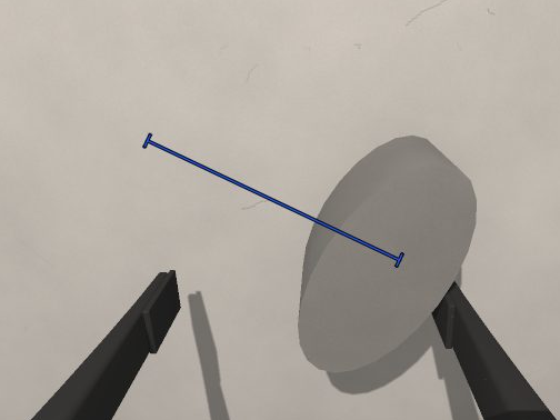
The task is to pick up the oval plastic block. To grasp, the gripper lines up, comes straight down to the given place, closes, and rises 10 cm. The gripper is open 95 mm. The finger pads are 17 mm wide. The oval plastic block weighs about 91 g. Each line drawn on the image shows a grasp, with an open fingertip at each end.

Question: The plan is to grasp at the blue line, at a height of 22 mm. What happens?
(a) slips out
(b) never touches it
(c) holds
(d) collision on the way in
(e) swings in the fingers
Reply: d
